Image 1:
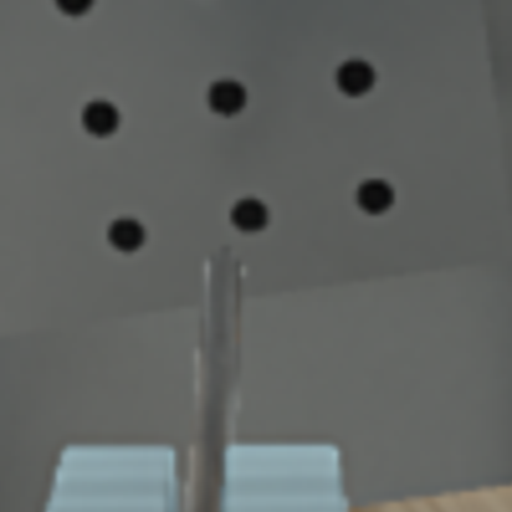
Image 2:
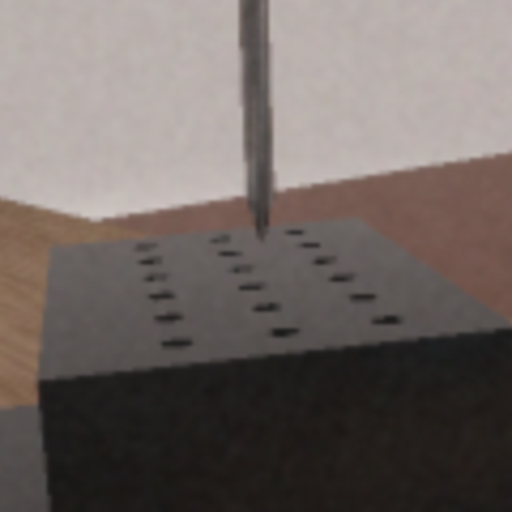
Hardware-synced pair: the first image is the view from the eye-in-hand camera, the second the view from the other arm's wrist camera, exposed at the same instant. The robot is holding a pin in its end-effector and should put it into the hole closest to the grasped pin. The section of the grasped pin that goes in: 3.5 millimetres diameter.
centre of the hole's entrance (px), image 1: (250, 215)
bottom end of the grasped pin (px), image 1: (224, 247)
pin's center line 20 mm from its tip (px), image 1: (219, 339)
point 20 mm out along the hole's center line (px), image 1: (240, 298)
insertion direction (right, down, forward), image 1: [-0.01, -0.52, 0.86]
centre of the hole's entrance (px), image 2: (283, 331)
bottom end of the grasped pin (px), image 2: (261, 240)
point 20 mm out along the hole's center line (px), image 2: (272, 166)
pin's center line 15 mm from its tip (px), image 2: (257, 114)
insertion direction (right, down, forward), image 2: [0.06, 0.98, 0.16]
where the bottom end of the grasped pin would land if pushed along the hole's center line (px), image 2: (267, 330)
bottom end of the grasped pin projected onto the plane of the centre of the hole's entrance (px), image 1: (231, 204)
